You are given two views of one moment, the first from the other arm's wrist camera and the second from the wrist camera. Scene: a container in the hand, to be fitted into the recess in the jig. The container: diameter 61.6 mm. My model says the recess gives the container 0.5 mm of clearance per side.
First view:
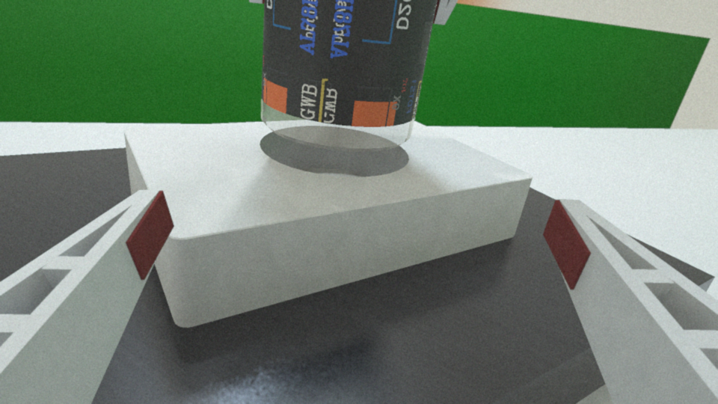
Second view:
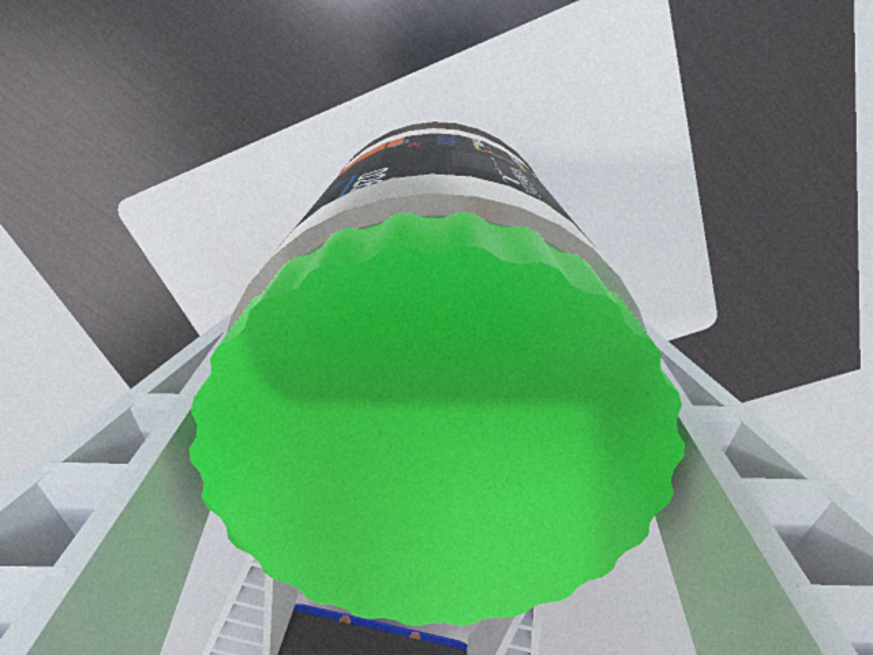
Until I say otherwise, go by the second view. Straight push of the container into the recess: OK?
Yes. It's lined up and straight, so slide it straight in.
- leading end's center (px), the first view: (337, 127)
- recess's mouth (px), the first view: (335, 147)
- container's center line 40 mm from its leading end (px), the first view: (348, 23)
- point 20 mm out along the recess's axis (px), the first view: (340, 100)
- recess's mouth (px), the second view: (437, 246)
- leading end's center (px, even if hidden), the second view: (436, 256)
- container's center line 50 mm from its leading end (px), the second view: (436, 358)
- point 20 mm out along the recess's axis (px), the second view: (436, 273)
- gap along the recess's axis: 8.9 mm
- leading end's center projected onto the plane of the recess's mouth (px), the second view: (436, 245)
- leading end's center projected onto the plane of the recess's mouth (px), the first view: (335, 147)
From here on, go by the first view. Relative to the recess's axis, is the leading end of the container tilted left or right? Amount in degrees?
0 degrees
